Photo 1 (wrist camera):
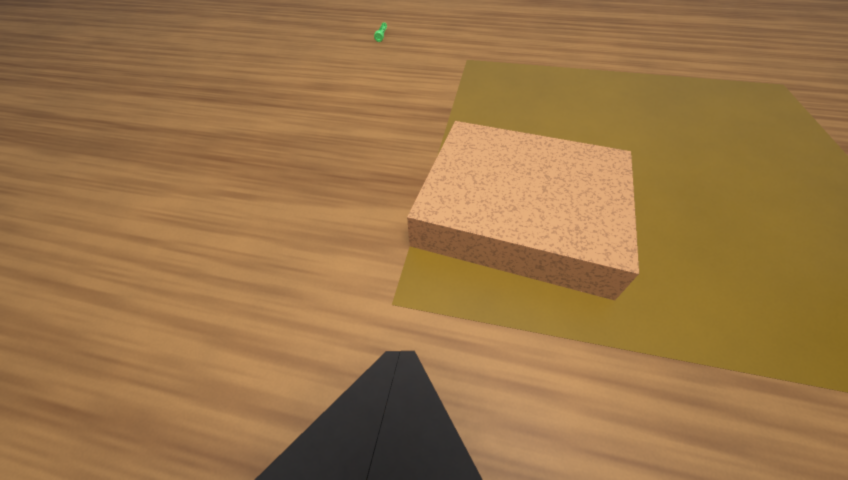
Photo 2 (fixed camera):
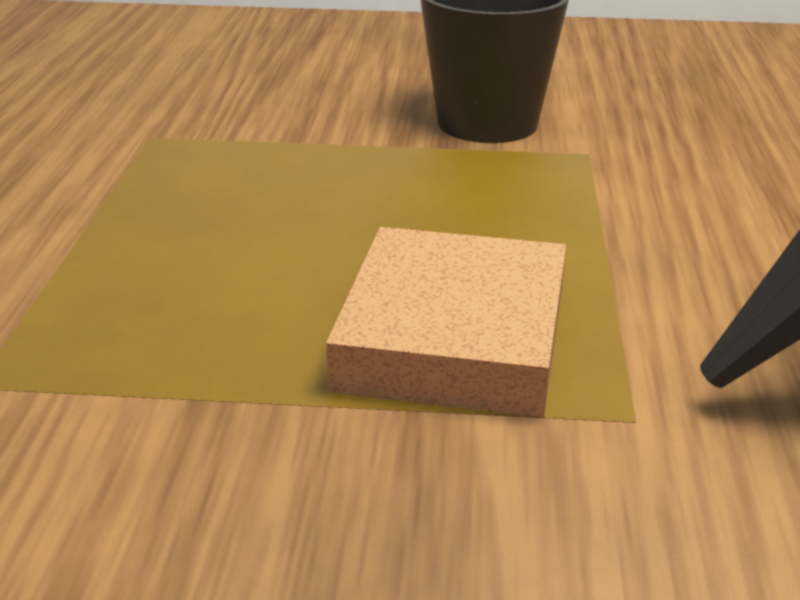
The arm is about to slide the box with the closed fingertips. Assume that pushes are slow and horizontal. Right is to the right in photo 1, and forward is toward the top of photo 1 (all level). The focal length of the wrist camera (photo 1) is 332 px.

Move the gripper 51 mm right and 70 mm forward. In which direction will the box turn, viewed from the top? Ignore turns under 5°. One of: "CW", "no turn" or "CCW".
no turn

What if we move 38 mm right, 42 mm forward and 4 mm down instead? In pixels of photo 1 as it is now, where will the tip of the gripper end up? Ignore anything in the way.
[489, 268]
